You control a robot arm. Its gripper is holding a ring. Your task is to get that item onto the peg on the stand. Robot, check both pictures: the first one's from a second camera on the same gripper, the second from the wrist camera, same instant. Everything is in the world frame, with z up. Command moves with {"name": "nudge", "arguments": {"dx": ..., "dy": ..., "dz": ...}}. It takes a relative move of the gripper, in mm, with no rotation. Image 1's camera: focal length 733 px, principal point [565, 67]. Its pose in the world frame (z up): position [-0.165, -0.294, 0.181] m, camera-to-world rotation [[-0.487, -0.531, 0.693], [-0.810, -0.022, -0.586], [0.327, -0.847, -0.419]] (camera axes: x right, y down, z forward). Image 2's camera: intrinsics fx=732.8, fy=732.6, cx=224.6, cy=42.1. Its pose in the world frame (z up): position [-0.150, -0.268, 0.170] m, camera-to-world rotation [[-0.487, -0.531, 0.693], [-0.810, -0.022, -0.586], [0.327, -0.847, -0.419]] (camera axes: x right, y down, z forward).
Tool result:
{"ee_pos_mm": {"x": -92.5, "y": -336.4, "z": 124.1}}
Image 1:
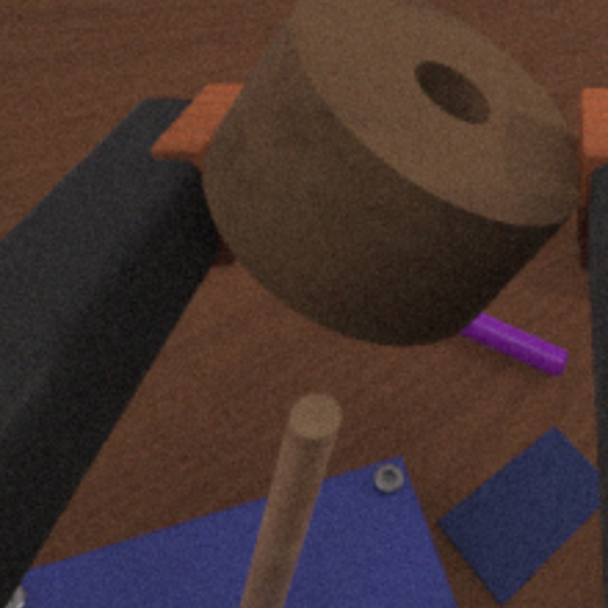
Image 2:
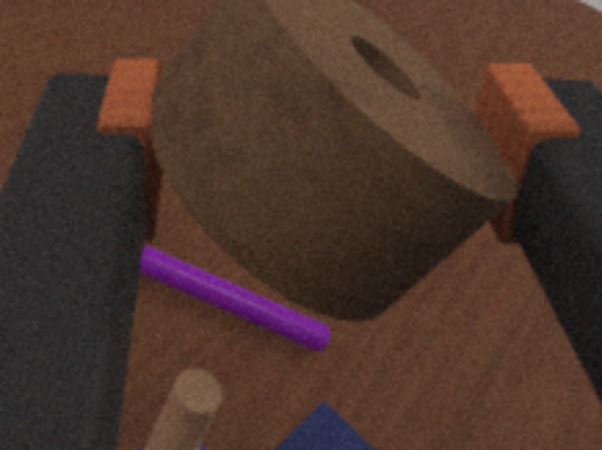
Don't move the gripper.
{"name": "nudge", "arguments": {"dx": 0.0, "dy": 0.0, "dz": 0.0}}

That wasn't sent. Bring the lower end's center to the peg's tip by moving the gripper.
{"name": "nudge", "arguments": {"dx": -4.0, "dy": 0.4, "dz": -35.2}}
